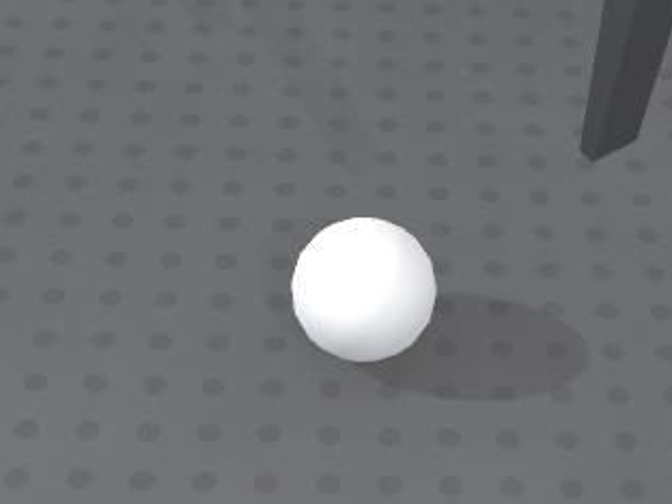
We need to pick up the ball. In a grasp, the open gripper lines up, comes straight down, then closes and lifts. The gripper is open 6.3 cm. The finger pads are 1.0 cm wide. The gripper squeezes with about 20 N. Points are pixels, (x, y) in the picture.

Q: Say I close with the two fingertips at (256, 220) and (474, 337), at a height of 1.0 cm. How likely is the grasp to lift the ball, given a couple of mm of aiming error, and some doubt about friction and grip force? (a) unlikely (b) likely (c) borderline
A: b
